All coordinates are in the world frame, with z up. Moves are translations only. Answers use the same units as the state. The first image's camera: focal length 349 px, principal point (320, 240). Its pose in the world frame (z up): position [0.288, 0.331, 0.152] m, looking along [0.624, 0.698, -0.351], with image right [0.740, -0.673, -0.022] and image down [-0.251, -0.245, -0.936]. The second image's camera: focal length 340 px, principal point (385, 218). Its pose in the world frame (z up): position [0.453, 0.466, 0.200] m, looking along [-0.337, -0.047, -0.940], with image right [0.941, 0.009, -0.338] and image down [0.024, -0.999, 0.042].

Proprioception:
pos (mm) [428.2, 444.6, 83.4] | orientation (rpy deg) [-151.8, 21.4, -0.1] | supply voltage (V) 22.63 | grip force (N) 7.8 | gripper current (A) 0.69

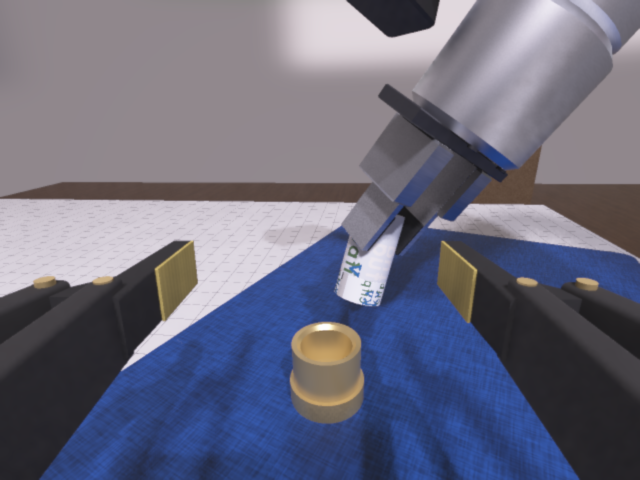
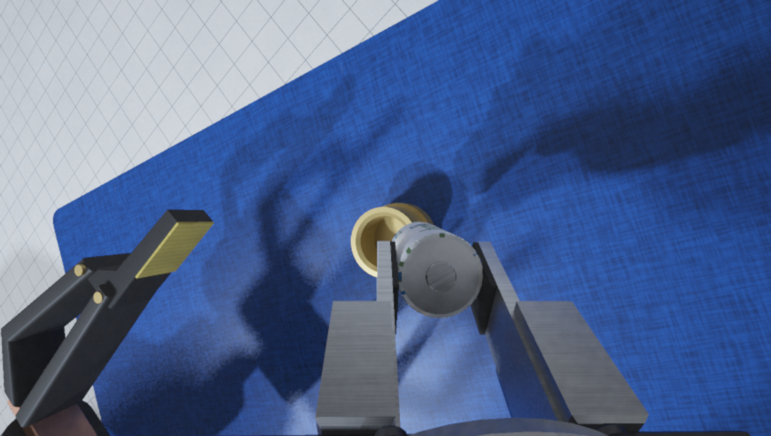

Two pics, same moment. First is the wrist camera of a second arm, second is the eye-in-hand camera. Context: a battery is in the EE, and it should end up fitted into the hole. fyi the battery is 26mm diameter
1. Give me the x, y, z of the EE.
[428.2, 444.6, 83.4]
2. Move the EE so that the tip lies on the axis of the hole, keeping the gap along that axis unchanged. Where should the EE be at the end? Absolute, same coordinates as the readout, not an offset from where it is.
[404.8, 445.1, 83.4]
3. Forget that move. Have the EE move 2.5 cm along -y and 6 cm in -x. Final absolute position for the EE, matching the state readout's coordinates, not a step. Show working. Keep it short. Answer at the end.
Now at [428.2, 444.6, 83.4]
Move by [-60.0, -25.0, 0.0]
x: 428.2 - 60.0 = 368.2
y: 444.6 - 25.0 = 419.6
z: 83.4 + 0.0 = 83.4
Answer: [368.2, 419.6, 83.4]
